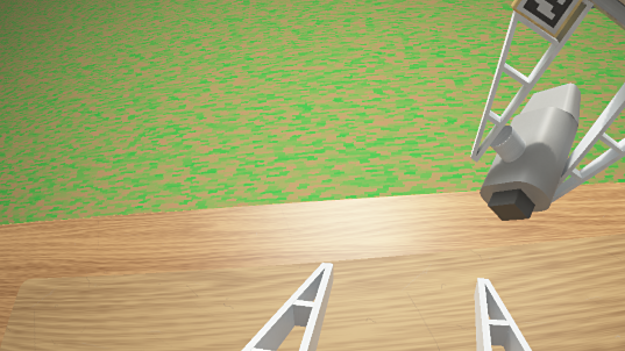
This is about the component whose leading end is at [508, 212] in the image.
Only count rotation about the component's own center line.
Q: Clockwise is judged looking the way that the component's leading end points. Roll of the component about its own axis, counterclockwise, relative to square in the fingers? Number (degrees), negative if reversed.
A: +23
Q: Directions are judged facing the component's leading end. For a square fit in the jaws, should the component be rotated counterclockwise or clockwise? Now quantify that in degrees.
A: 23° counterclockwise
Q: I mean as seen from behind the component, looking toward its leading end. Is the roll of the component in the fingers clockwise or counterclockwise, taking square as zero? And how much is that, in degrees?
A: 23° counterclockwise
